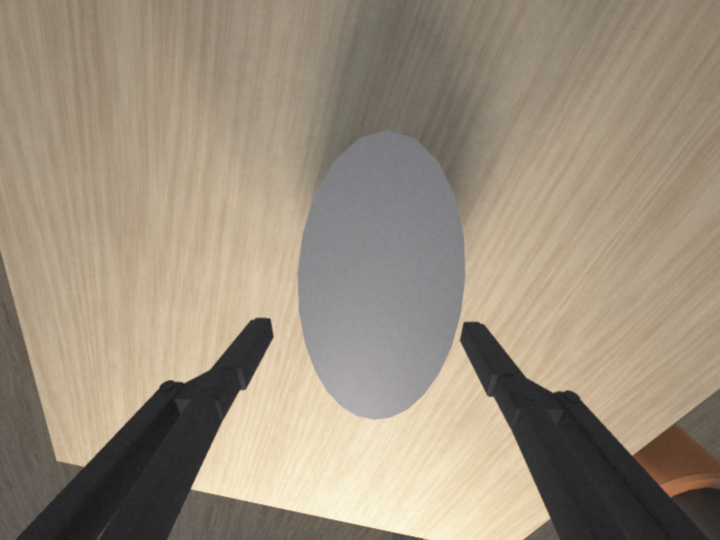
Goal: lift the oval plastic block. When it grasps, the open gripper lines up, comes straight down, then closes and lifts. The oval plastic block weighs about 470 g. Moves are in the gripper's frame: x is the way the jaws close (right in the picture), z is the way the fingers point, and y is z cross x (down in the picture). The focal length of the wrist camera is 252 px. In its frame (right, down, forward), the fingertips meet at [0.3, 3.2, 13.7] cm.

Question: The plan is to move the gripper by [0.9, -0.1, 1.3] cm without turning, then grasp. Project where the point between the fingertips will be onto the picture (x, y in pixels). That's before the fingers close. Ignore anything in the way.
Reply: [380, 314]

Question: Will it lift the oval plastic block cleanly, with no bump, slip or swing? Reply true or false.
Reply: true

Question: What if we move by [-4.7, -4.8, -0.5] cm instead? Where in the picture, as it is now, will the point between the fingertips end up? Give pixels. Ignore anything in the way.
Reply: [263, 247]

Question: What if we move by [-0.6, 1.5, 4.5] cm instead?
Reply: [358, 308]

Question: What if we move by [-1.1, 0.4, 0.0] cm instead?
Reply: [345, 335]
